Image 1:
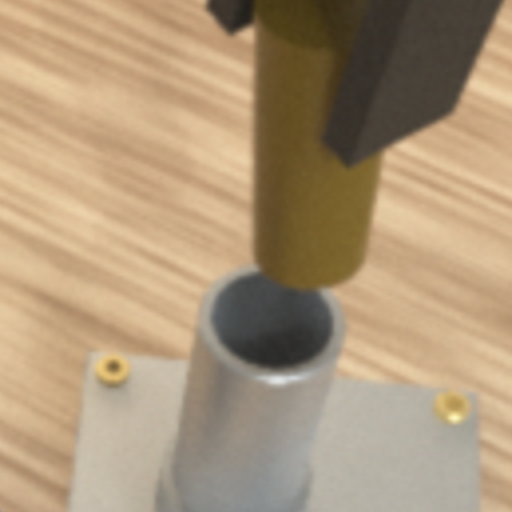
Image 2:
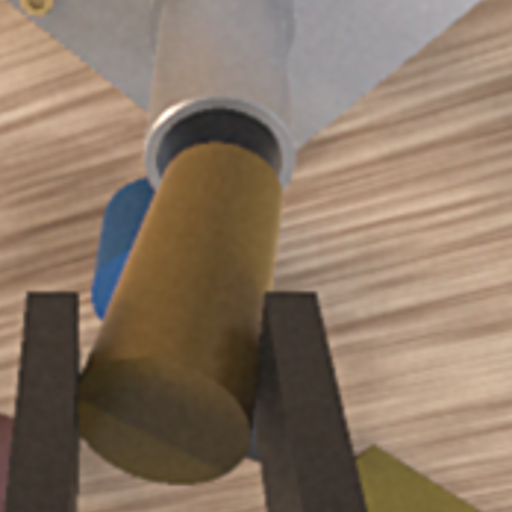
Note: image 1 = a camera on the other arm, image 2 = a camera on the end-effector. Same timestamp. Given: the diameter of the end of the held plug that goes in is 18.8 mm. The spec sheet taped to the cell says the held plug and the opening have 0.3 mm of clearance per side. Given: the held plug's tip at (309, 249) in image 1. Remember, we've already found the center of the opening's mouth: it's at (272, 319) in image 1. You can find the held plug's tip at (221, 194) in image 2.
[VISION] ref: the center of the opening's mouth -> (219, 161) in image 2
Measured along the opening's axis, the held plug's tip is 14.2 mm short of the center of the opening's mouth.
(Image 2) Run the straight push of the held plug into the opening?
No. Swing the held plug's tail end 9° to the right, pivoting on its tip. Move the held plug 4.1 mm away from the viewer. Then guide it straight in.
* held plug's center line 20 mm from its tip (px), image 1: (318, 143)
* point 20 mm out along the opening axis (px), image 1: (292, 234)
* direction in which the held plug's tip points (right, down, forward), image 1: [0.09, 0.61, 0.79]
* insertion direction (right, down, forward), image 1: [0.01, 0.51, 0.86]
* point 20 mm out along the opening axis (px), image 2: (217, 243)
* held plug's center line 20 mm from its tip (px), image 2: (196, 287)
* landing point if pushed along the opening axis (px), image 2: (222, 139)
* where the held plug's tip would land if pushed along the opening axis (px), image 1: (294, 309)
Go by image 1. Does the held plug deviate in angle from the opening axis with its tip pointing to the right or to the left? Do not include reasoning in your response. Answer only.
right
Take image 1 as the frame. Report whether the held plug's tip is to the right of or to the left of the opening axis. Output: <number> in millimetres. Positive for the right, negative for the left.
3.0
